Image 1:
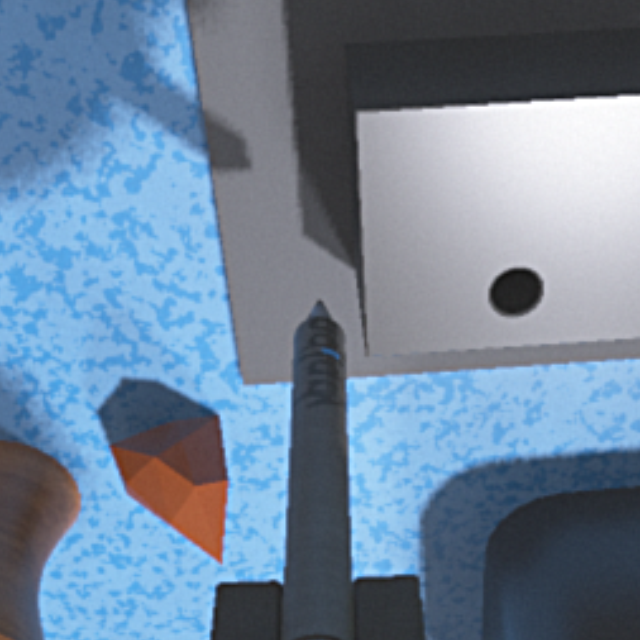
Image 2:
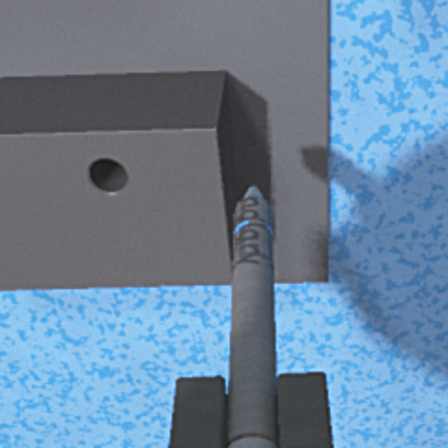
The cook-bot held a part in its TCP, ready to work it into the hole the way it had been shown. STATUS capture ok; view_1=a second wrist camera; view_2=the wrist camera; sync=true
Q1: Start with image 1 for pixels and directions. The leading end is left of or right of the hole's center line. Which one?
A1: left
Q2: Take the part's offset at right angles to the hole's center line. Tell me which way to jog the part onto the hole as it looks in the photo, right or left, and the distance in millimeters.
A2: Right, 34.8 millimeters
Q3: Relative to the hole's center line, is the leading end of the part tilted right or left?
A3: right
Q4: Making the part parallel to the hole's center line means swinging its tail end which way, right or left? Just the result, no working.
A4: right
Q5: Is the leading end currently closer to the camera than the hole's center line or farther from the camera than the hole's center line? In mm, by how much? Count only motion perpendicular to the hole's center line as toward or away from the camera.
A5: closer, 8.7 mm
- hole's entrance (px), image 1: [516, 292]
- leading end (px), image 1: [319, 301]
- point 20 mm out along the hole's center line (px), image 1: [537, 351]
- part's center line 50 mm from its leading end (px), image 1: [318, 479]
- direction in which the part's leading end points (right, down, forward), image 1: [-0.04, -0.67, 0.74]
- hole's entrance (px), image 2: [108, 176]
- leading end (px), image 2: [253, 184]
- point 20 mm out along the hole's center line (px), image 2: [91, 221]
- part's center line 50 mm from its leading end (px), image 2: [253, 316]
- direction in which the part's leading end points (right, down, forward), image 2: [-0.04, -0.67, 0.74]
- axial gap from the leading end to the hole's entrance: 2.2 mm
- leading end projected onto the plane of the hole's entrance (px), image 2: [254, 180]
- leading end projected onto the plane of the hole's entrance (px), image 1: [319, 295]
